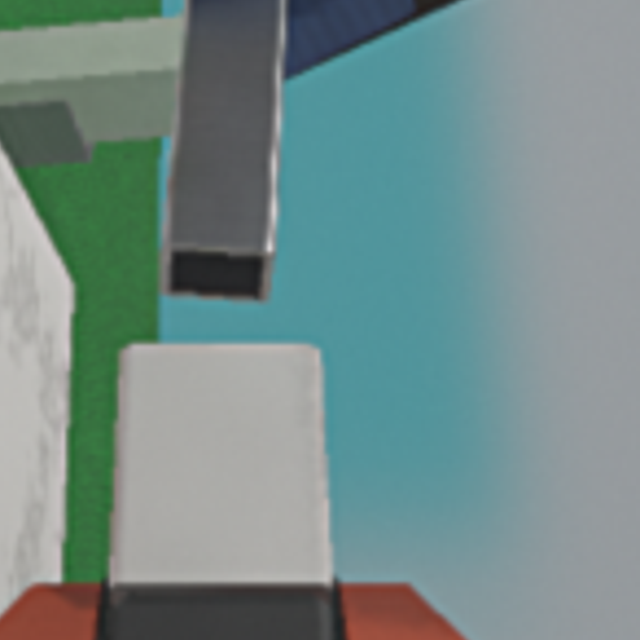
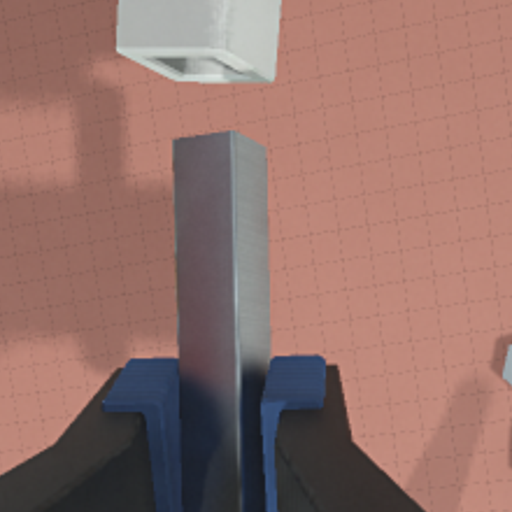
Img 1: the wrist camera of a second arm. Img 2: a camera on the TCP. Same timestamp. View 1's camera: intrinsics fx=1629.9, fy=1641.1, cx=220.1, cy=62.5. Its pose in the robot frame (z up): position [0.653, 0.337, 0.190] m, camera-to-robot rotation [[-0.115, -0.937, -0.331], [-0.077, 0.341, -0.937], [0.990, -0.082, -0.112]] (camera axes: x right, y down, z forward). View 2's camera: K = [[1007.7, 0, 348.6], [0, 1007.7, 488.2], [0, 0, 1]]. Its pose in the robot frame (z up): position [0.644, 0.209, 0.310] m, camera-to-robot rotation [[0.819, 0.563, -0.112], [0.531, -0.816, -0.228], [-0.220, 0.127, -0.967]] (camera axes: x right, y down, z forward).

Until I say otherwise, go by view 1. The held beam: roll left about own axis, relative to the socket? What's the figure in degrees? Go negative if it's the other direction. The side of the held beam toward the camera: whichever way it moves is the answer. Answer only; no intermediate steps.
-2.4

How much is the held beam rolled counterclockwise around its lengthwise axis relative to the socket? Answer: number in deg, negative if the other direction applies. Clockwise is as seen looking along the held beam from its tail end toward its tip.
2.4

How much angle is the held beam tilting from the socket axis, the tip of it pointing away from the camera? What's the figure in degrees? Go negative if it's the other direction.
8.3

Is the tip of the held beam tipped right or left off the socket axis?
left

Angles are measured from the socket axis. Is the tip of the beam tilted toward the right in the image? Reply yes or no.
no

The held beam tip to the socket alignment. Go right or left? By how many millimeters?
0.4 mm right

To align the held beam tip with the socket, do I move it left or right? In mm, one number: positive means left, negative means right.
-0.4

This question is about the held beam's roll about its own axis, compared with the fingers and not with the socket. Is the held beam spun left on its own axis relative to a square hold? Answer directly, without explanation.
no

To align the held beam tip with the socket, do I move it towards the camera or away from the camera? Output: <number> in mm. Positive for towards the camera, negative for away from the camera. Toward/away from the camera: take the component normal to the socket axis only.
-4.2

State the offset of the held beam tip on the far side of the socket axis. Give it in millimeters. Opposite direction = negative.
-4.2
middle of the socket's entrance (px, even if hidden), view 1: [220, 396]
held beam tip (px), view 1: [216, 274]
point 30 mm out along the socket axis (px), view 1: [220, 134]
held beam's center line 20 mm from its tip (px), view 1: [229, 88]
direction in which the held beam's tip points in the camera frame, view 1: [-0.06, 0.82, -0.57]
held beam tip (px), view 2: [220, 143]
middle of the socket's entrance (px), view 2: [197, 68]
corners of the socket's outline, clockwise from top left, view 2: [145, 57], [212, 58], [247, 78], [183, 77]
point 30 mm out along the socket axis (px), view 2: [182, 287]
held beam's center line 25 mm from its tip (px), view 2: [224, 324]
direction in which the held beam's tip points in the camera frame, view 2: [-0.02, -1.00, -0.06]
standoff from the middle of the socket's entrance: 9.9 mm
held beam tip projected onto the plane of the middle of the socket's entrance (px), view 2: [225, 69]
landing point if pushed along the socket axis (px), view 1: [216, 370]

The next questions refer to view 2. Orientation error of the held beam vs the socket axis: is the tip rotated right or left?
left

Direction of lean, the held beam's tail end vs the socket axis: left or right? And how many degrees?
5.5° right
